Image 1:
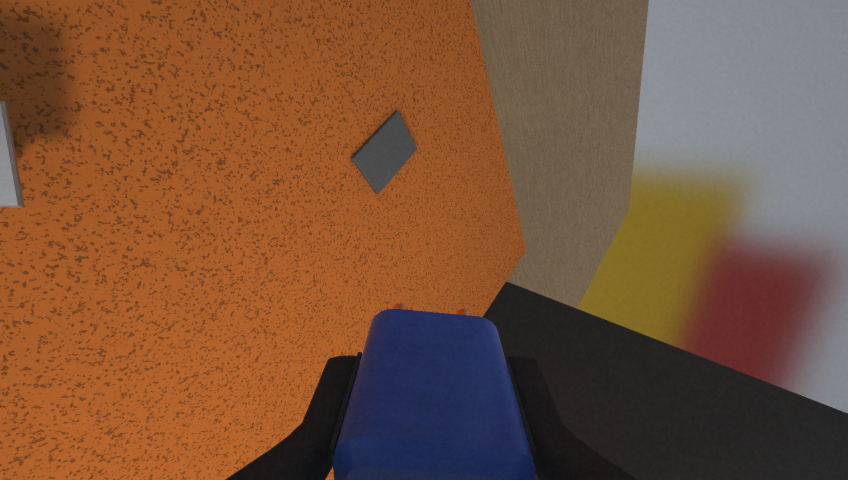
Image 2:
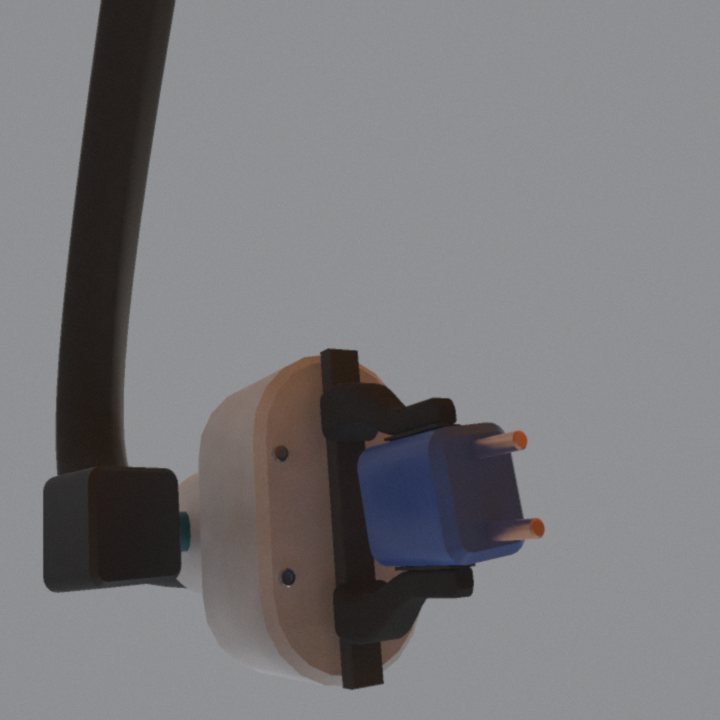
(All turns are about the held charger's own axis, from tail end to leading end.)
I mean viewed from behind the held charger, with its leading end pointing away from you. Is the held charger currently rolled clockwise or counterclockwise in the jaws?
Clockwise
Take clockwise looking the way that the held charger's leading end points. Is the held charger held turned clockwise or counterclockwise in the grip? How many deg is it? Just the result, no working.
6° clockwise
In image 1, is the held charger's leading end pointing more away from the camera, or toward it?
Away
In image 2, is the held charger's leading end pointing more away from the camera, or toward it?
Toward
